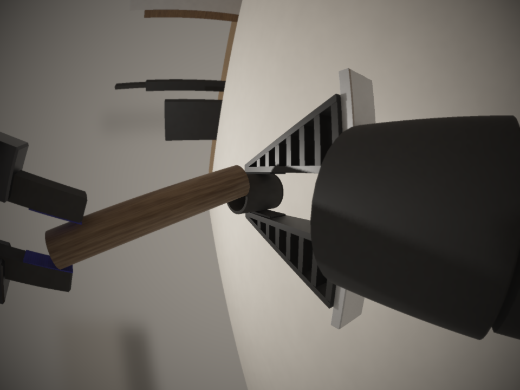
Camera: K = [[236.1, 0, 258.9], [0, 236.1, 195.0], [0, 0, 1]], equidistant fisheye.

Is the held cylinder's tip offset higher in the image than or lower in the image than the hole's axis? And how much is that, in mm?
7.9 mm higher
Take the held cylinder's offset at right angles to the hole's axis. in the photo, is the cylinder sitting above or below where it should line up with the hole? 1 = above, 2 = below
1
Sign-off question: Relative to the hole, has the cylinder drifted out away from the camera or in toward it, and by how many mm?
In toward the camera, 9.0 mm
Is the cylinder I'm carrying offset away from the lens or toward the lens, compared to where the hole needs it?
It's offset toward the lens.
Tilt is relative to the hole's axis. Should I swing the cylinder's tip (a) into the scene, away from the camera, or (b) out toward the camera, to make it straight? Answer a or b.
a
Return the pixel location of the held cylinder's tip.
(239, 180)
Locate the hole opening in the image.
(235, 194)
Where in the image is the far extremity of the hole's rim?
(226, 194)
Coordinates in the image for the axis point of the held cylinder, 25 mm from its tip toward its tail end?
(200, 194)
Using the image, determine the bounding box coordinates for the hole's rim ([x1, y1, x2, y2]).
[226, 177, 245, 211]
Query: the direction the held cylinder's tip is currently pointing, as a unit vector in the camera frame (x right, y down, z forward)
[0.76, -0.31, 0.57]
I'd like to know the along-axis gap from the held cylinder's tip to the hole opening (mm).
2.7
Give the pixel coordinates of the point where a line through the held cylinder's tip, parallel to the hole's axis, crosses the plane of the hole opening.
(243, 180)
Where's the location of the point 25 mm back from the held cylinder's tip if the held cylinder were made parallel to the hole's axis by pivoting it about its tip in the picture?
(200, 183)
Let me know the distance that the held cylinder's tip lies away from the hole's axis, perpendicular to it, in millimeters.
12.0
